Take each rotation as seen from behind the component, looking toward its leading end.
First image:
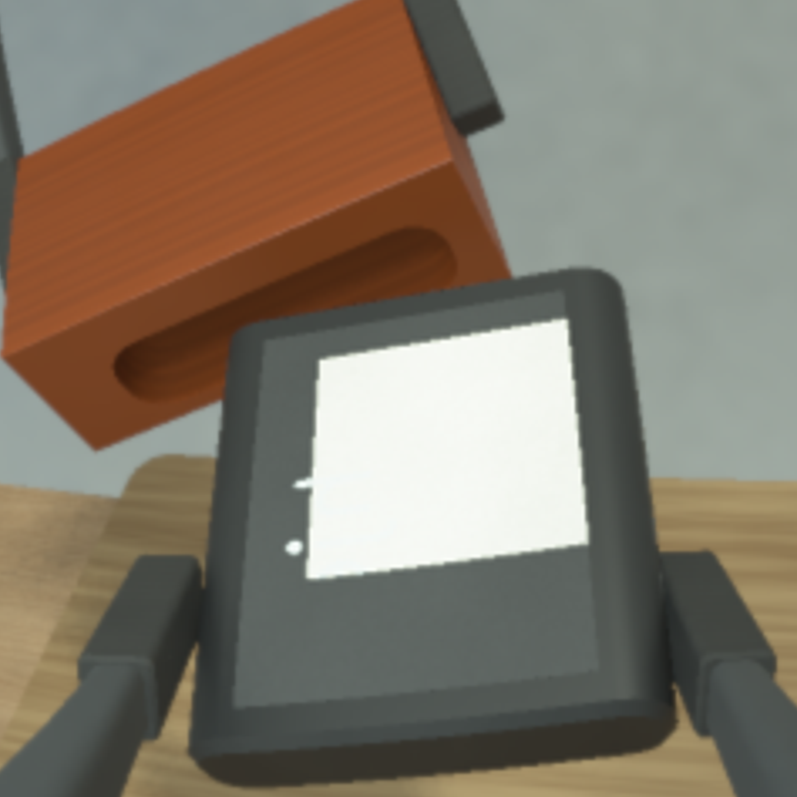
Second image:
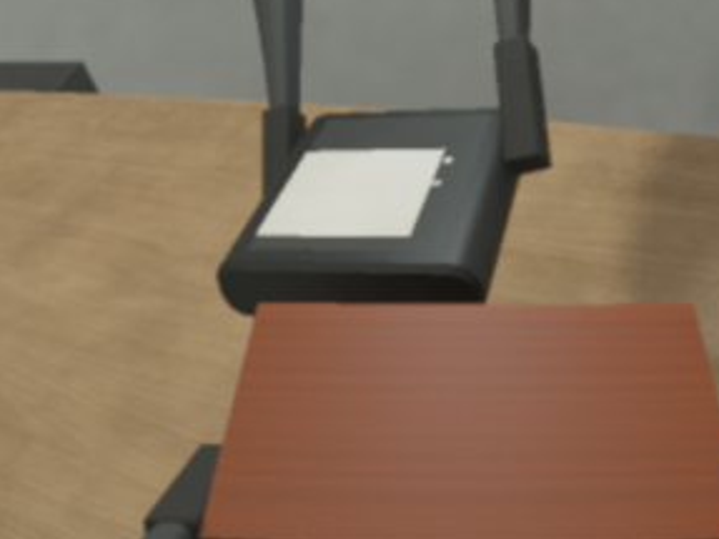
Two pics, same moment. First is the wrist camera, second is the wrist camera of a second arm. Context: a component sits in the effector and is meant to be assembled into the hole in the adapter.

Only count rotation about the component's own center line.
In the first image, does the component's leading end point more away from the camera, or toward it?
away
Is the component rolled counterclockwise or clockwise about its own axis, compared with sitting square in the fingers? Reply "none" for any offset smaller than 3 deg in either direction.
counterclockwise
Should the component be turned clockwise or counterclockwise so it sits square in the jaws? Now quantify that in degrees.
14 deg clockwise
